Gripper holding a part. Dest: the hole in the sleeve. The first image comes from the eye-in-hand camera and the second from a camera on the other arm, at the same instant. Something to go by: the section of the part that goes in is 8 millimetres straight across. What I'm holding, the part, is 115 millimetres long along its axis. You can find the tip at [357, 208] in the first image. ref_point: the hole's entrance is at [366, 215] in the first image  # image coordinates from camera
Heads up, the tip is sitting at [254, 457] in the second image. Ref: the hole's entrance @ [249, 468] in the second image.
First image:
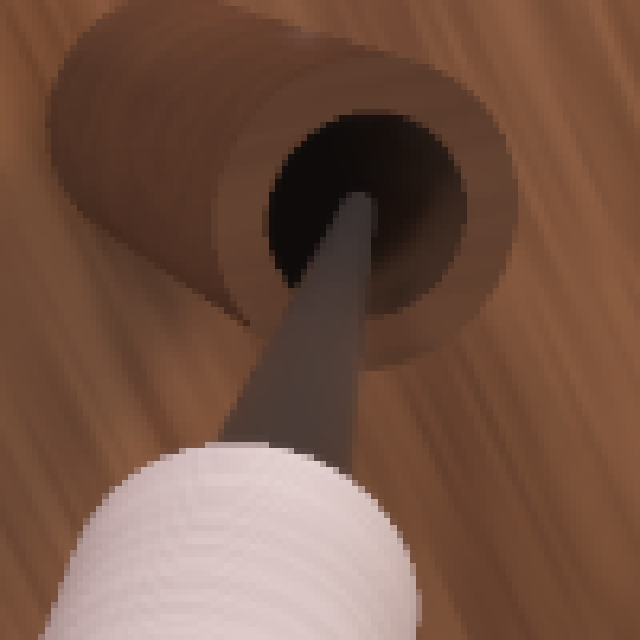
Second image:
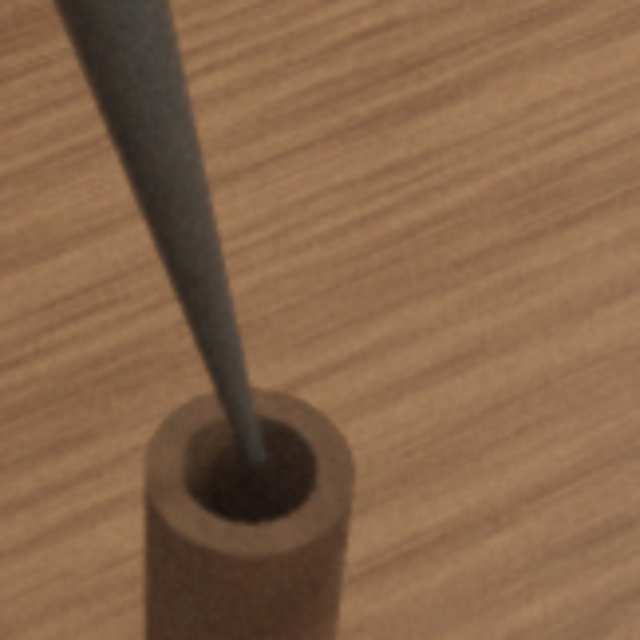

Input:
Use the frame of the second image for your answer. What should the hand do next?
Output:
Tilt the part's tail end 17° to the right and 16° toward the viewer, pivoting on its tip. Then guide it straight in.
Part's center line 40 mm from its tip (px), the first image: [250, 574]
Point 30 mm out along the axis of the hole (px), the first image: [529, 293]
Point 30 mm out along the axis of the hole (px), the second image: [267, 160]
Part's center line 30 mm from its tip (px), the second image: [138, 81]
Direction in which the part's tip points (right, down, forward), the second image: [0.27, 0.84, 0.46]
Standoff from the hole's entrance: 0.5 mm
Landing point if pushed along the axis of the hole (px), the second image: [254, 462]
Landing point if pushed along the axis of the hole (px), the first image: [355, 207]
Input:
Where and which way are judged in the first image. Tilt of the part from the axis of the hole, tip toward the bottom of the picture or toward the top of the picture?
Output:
Up
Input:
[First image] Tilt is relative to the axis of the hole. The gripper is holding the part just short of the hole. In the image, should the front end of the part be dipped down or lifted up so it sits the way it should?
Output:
down
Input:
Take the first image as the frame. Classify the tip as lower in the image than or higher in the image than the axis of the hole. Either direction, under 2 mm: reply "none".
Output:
none
